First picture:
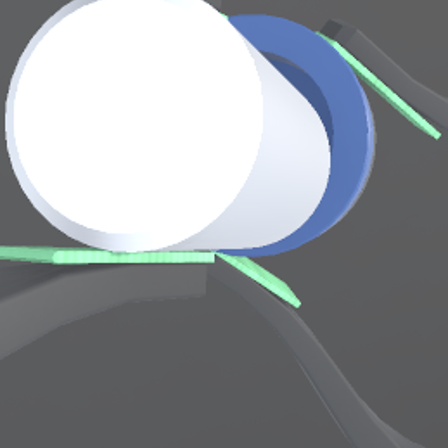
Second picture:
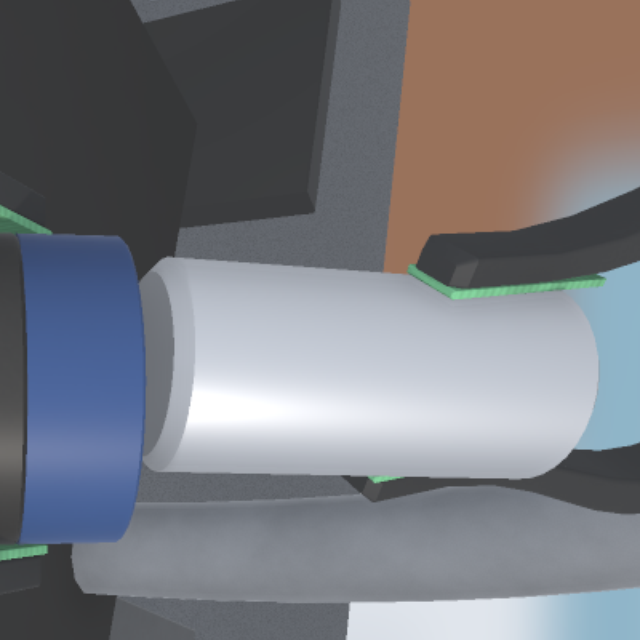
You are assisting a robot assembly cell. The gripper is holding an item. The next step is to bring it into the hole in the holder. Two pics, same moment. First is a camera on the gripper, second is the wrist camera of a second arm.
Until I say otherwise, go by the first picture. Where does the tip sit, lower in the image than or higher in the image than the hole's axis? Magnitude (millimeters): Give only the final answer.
lower, 4.5 mm
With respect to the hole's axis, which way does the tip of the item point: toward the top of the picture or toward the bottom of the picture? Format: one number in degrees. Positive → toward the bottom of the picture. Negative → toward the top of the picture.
4
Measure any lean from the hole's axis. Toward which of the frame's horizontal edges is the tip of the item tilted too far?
Toward the bottom edge
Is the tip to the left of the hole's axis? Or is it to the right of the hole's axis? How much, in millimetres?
right, 0.4 mm
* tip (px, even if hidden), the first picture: [245, 162]
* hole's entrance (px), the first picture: [247, 135]
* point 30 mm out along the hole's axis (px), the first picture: [210, 126]
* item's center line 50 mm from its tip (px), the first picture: [154, 126]
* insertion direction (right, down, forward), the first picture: [0.19, -0.02, 0.98]
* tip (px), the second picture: [144, 364]
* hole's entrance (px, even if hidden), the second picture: [113, 391]
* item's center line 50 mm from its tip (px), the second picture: [470, 380]
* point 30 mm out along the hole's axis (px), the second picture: [319, 391]
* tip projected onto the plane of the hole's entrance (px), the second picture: [117, 364]
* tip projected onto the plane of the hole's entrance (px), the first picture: [249, 162]
